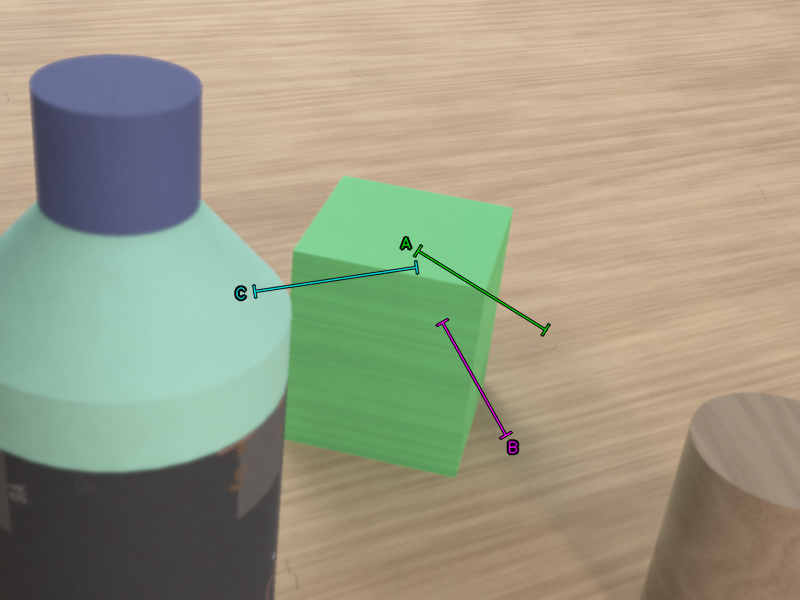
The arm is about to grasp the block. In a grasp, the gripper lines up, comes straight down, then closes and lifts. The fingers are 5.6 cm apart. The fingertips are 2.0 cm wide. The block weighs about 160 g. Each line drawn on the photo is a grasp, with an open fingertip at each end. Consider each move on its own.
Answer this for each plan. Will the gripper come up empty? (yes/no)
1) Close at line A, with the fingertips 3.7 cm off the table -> yes
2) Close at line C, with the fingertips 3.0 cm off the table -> yes
